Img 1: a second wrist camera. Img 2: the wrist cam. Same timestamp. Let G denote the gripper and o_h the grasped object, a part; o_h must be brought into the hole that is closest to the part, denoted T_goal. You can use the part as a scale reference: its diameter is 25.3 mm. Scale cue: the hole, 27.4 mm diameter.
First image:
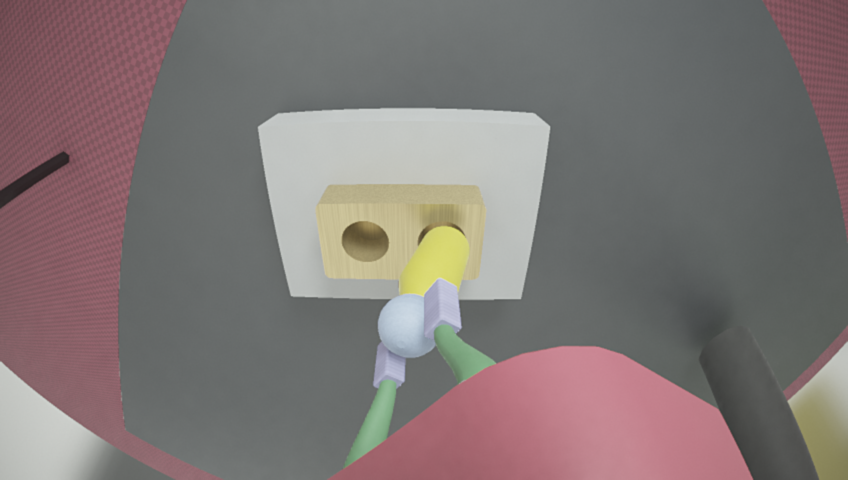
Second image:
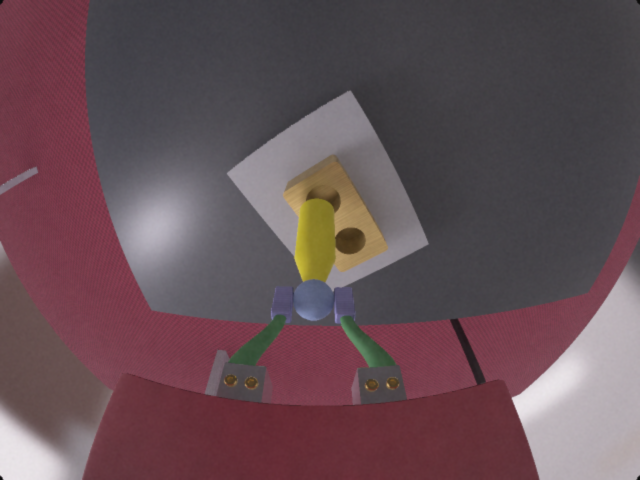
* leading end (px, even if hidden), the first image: (445, 249)
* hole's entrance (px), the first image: (441, 242)
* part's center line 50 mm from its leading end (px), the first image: (423, 296)
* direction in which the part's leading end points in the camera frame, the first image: [0.23, -0.36, 0.91]
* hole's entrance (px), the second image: (323, 201)
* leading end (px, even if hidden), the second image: (316, 211)
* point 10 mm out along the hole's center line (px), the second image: (323, 206)
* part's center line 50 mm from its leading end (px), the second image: (314, 267)
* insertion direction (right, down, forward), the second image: [0.00, -0.52, 0.85]
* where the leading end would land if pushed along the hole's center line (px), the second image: (317, 203)
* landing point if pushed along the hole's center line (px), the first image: (444, 234)
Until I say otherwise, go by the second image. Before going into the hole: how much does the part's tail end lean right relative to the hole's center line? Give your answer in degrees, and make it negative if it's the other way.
-1
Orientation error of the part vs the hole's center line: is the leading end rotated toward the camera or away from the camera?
toward
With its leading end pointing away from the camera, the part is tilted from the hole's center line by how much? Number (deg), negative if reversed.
-17
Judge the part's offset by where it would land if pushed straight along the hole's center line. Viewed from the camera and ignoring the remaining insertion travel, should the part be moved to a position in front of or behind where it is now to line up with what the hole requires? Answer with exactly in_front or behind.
in_front
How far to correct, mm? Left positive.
-5.0 mm
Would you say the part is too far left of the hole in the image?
Yes
